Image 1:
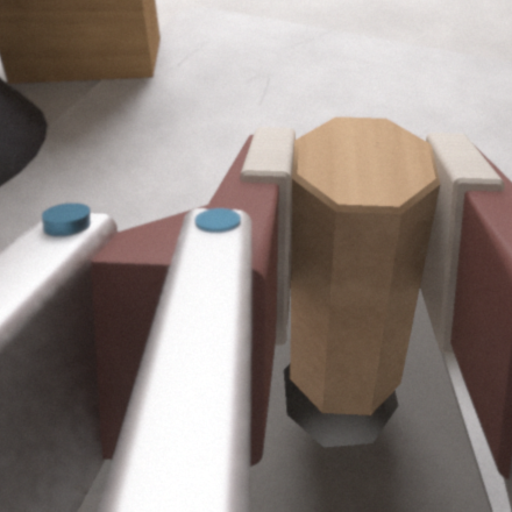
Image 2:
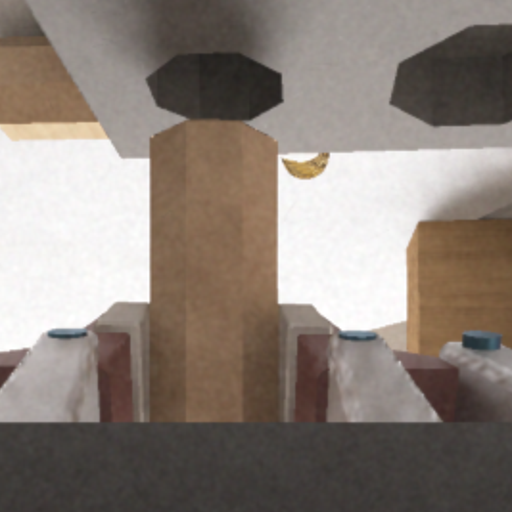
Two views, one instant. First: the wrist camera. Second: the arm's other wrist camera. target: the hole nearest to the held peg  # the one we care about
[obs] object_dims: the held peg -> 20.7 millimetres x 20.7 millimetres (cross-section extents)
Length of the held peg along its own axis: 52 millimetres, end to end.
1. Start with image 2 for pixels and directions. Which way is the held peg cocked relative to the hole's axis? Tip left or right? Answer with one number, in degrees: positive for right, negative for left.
0
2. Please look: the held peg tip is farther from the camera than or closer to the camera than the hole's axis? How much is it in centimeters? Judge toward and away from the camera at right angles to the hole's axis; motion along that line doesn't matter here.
Closer, 0.04 cm
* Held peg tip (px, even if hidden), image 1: (344, 361)
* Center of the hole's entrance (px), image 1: (339, 387)
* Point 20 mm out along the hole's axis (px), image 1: (345, 328)
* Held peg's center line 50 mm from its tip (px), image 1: (363, 167)
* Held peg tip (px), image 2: (214, 147)
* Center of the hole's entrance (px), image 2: (216, 90)
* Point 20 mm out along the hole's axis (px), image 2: (216, 207)
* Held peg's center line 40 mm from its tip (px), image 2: (214, 383)
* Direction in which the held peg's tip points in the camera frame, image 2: [0.00, -1.00, 0.04]
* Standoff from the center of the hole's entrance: 0.99 cm
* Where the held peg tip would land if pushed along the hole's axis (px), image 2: (214, 89)
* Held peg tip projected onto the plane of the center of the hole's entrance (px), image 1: (341, 389)
